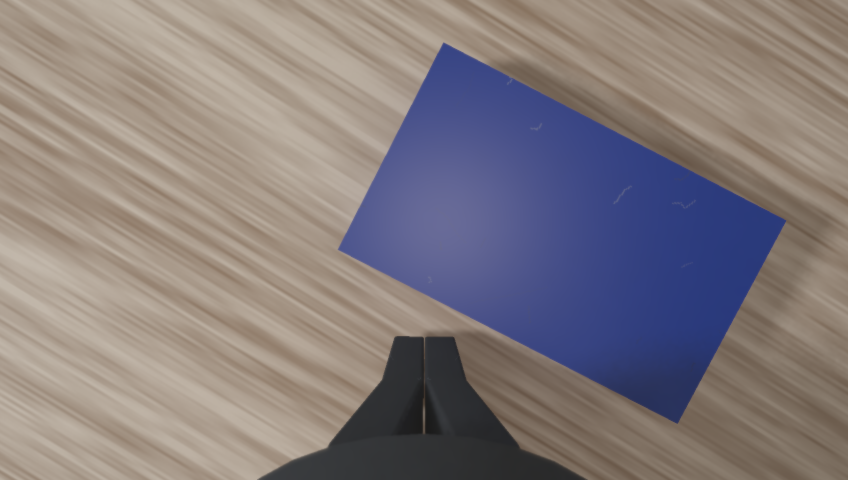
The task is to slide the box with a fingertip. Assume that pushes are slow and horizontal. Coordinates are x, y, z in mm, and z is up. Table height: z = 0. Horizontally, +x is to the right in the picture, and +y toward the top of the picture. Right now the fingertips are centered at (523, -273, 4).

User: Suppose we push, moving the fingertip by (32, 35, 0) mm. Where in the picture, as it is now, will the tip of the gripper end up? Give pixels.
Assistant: (553, 228)

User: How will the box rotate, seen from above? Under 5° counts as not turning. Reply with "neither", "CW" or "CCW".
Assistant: neither
